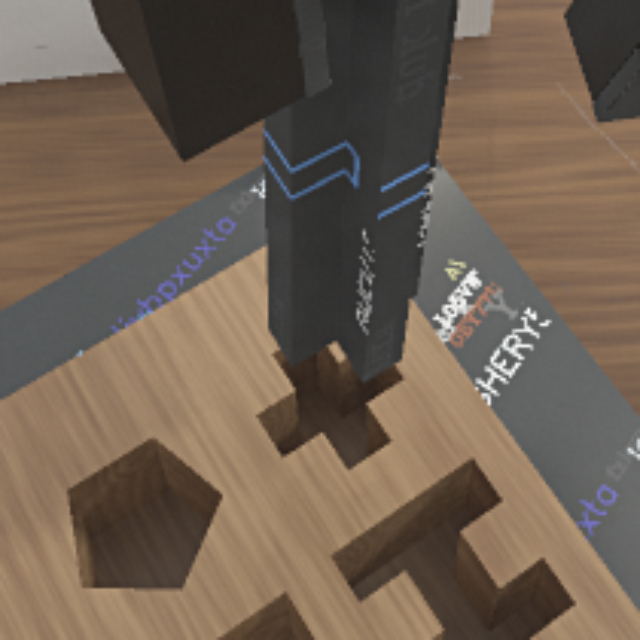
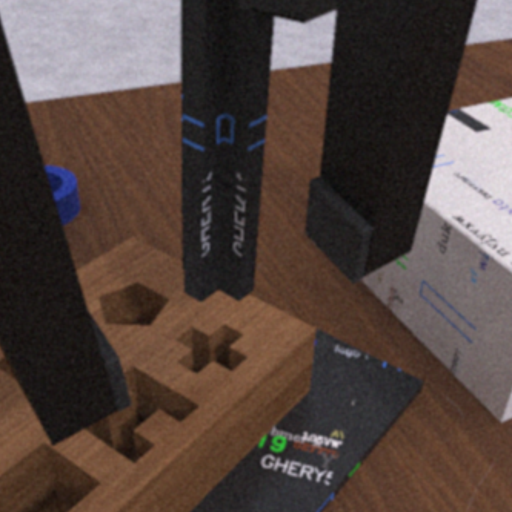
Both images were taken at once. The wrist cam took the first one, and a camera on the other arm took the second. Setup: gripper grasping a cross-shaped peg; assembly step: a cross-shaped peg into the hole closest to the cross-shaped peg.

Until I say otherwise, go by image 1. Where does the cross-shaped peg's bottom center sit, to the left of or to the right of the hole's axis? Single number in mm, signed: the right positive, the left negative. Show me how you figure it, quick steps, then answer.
Bottom at (343, 312), hole at (330, 396)
Gap along the axis ≈ 24.3 mm
Pushed straight in, it lands at (346, 387)
Its miss has a component of 15.6 px to the right
Scale that way ≈ 7.28 px/mm
Offset = 15.6 / 7.28 = 2.1 mm
Answer: +2.1
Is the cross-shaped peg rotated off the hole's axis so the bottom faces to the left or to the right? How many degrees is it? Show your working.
Bottom at (343, 312)
50 mm back along its center line: (357, 87)
If it were straight, that would be at (337, 97)
The difference has a component of 20.7 px to the right
At about 10.11 px/mm, that's 20.7 / 10.11 = 2.0 mm
Its rear end leans asin(2.0 / 50) = 2° that way, so its bottom points to the left
Answer: 2° left
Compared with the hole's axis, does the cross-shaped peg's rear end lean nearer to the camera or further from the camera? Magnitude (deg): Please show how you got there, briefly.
If it were straight, the cross-shaped peg would be seen about 24° from end-on
It's seen about 26° from end-on
Its rear end leans 26 - 24 = 2° further from the camera, so its bottom points nearer to the camera
Answer: 2° further
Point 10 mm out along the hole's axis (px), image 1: (329, 368)
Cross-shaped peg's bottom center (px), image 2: (217, 279)
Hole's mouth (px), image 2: (210, 348)
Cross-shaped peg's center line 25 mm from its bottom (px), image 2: (220, 193)
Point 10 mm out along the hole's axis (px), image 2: (210, 319)
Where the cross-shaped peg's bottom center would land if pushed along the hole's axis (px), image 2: (218, 352)
